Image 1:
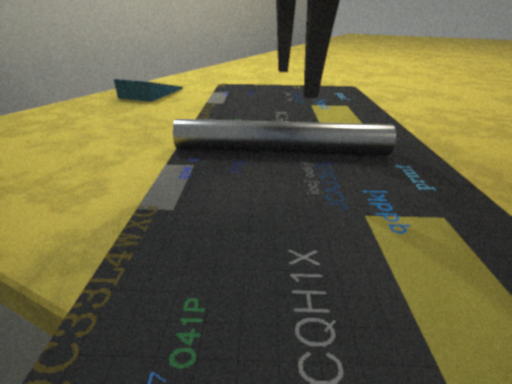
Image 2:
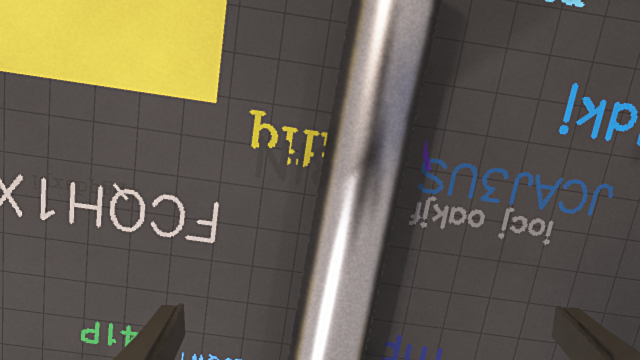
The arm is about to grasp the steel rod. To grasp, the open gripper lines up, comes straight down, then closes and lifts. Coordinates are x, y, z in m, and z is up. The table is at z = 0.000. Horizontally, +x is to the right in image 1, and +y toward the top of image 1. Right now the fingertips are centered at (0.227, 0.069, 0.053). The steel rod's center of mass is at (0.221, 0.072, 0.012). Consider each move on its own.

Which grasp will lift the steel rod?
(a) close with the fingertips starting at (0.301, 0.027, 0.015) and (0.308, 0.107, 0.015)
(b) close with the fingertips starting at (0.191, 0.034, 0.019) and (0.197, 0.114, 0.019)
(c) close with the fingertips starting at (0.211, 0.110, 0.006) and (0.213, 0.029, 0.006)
(c)

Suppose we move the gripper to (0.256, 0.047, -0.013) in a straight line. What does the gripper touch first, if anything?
The table

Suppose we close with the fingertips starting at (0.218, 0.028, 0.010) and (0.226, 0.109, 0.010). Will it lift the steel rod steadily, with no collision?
Yes.
